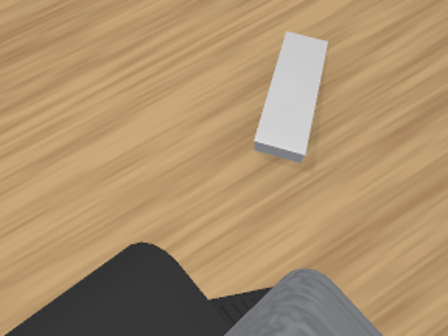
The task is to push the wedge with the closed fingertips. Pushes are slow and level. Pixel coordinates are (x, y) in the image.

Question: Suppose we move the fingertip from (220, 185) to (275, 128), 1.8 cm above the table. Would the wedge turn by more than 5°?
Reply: No.
